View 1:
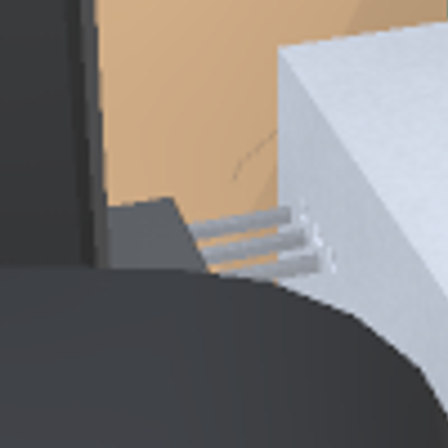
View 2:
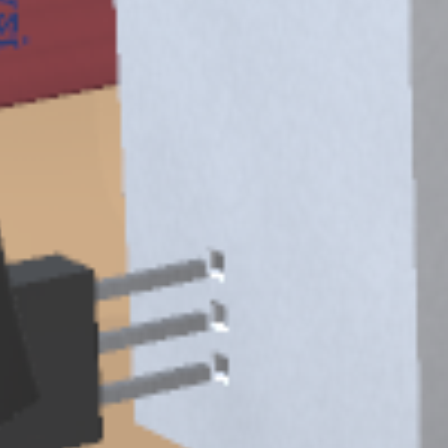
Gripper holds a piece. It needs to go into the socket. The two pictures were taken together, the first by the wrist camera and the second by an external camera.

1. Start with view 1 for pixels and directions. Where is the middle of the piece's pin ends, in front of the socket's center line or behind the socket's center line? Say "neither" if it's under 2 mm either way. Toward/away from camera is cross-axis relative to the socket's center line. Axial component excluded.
neither
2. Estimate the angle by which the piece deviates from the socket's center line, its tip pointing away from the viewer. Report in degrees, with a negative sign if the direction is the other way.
0
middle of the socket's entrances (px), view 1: [317, 235]
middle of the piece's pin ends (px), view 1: [304, 238]
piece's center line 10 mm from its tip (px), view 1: [182, 260]
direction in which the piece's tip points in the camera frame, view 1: [0.95, -0.14, 0.28]
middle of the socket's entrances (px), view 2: [219, 315]
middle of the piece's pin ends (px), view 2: [204, 320]
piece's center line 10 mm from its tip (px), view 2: [70, 349]
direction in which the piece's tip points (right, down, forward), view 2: [0.86, -0.22, 0.47]
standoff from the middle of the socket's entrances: 0.11 cm
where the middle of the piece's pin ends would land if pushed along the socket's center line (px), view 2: [219, 316]
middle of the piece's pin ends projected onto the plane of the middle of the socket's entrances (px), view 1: [317, 235]
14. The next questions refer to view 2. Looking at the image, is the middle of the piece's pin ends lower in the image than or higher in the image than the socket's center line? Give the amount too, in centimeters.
lower, 0.01 cm
